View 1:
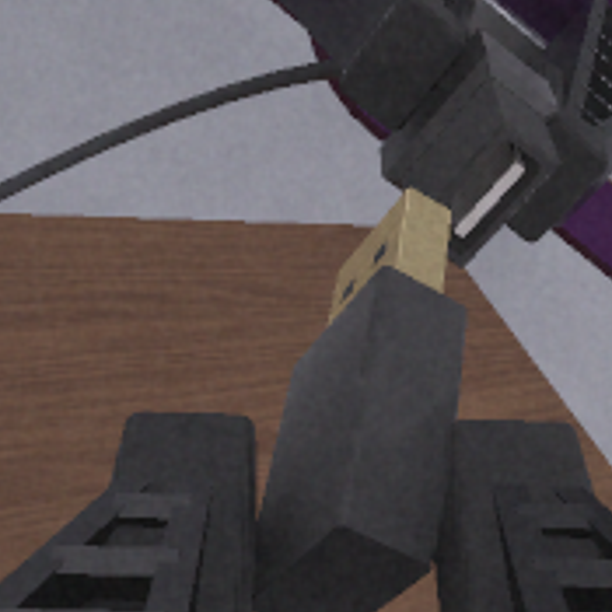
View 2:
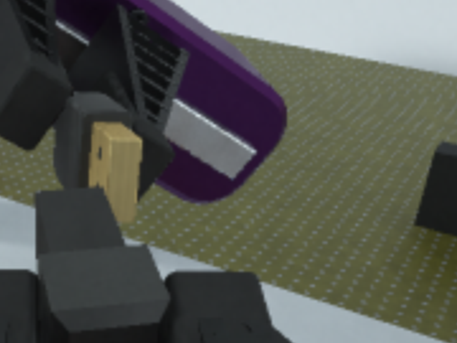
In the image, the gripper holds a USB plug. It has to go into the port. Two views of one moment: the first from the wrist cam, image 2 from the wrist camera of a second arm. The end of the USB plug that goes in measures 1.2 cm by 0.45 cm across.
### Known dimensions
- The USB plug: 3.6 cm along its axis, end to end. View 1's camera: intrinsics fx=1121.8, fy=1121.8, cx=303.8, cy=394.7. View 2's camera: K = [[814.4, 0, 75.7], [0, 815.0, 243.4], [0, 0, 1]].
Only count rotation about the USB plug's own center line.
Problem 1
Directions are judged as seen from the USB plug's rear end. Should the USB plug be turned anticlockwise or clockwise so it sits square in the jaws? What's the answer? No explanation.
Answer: anticlockwise
